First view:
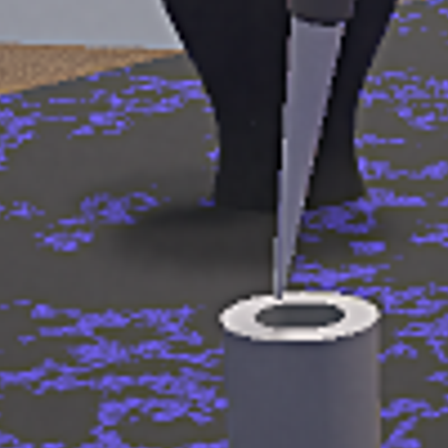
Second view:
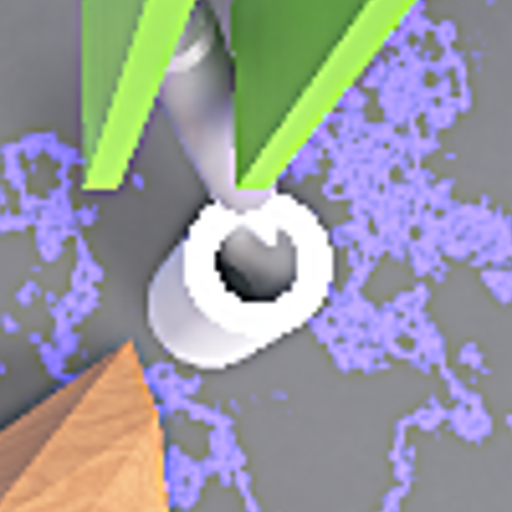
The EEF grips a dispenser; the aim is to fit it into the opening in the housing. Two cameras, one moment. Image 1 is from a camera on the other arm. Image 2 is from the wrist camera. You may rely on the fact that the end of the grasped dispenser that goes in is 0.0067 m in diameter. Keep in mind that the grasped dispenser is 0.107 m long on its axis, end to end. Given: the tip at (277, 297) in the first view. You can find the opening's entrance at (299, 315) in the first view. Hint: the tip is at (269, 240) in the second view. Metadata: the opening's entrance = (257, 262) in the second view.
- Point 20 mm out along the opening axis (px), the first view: (294, 172)
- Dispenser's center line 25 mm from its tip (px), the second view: (253, 206)
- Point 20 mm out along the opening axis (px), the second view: (283, 240)
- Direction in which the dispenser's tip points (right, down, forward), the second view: [0.26, 0.14, 0.96]
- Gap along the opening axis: 3.1 mm
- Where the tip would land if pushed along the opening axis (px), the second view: (266, 243)
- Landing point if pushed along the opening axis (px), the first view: (278, 318)
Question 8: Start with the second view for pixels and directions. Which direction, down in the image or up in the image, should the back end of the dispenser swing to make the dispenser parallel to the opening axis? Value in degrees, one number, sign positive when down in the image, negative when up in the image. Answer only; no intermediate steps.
1
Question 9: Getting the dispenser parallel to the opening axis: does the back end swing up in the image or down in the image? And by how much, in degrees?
1° down
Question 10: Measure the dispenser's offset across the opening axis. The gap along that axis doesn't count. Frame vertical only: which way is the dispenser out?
Toward the top
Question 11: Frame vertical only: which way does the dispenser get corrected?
Toward the bottom
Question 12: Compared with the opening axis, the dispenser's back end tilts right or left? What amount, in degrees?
15° left
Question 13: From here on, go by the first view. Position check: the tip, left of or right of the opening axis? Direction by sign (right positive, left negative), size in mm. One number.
-2.9
